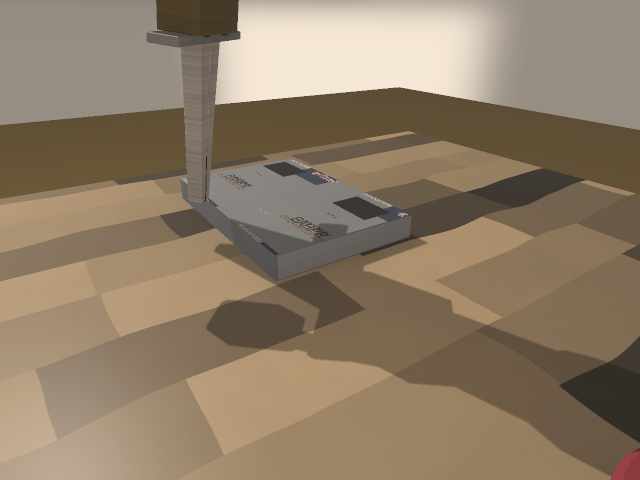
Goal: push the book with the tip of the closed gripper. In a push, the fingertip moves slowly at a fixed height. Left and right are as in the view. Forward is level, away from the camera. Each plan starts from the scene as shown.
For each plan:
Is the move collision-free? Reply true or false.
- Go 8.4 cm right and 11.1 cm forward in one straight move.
true
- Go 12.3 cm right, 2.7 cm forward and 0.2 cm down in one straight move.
true
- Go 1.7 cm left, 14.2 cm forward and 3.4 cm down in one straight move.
false
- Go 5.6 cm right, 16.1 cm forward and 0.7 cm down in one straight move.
true
